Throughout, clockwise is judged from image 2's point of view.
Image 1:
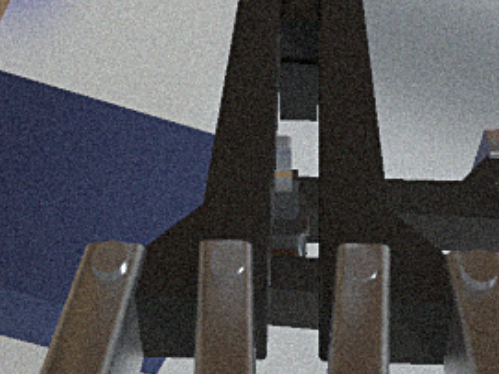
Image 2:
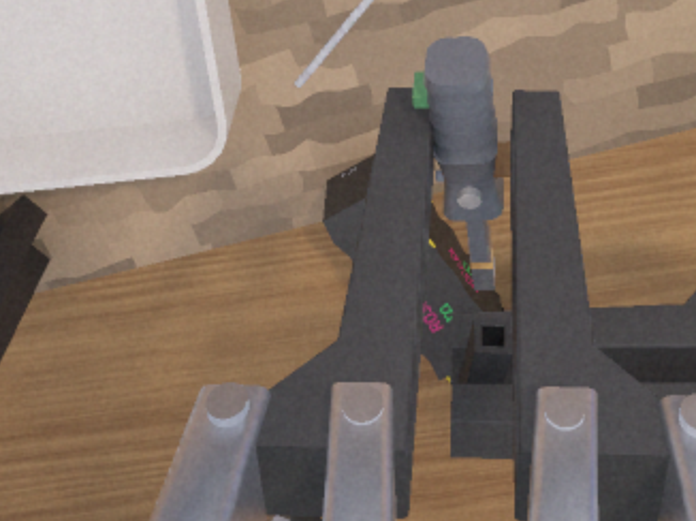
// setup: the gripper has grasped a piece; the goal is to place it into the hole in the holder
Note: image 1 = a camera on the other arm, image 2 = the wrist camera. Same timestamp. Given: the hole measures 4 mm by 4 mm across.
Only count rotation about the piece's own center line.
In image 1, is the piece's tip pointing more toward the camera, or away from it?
Toward
